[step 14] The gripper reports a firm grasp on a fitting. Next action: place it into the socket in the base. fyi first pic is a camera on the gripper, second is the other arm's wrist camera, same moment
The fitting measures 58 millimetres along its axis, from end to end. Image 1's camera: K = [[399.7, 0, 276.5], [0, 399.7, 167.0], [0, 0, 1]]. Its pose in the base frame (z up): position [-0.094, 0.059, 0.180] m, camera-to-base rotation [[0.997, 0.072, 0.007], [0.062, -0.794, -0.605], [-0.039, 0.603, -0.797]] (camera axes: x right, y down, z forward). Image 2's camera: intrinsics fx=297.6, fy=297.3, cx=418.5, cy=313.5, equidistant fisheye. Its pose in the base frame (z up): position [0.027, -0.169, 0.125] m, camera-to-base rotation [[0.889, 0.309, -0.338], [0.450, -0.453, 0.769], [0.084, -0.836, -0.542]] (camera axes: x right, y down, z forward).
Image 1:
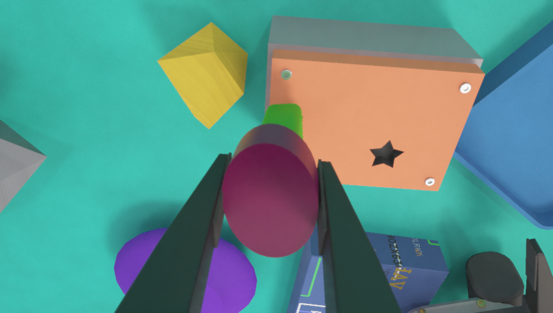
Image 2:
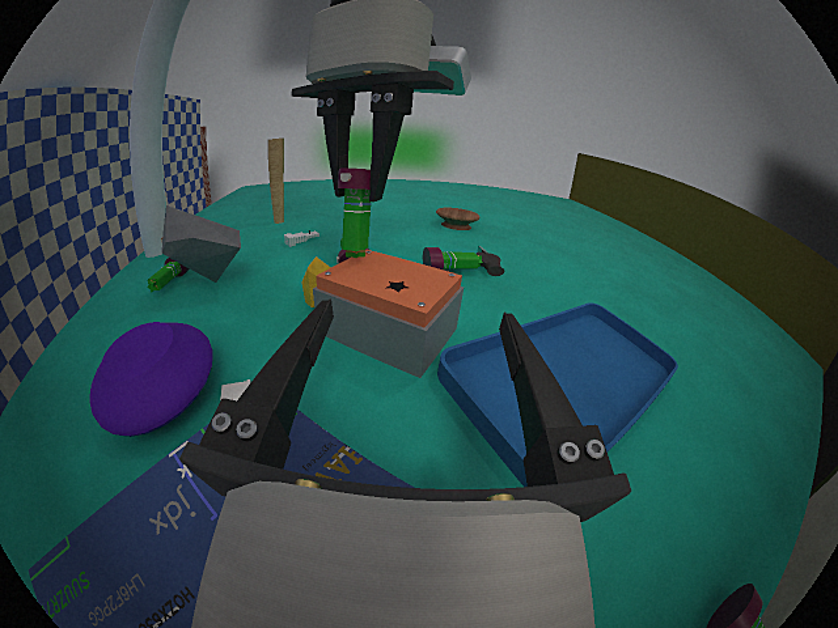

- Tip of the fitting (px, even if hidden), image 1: x=285, y=121
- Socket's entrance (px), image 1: x=385, y=155
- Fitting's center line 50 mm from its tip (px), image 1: x=273, y=188
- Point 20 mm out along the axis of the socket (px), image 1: x=395, y=186
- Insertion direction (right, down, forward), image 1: [0.04, -0.60, 0.80]
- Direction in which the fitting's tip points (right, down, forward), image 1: [0.09, -0.47, 0.88]
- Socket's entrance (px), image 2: x=397, y=286
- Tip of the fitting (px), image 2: x=355, y=256
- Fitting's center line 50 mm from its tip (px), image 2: x=359, y=182
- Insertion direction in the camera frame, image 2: [-0.08, 0.84, 0.54]
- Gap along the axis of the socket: 4 mm
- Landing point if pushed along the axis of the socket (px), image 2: x=355, y=261
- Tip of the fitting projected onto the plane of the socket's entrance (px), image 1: x=286, y=116
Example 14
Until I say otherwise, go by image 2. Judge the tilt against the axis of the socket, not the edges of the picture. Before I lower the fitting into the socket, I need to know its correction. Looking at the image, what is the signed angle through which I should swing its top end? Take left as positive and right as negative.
2°
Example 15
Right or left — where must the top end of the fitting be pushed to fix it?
It must be pushed to the left.
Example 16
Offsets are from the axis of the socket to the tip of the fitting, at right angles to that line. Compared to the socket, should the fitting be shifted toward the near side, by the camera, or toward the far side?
Toward the near side, 36 mm.
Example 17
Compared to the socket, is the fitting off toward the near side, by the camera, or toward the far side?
Toward the far side, 36 mm.
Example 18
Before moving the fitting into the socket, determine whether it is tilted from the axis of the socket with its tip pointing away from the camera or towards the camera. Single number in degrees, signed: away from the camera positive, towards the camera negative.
-9
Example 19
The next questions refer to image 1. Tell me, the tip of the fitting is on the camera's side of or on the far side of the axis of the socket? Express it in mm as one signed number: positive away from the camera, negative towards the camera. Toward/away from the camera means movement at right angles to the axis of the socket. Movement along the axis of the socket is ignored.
-26
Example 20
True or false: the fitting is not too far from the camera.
True
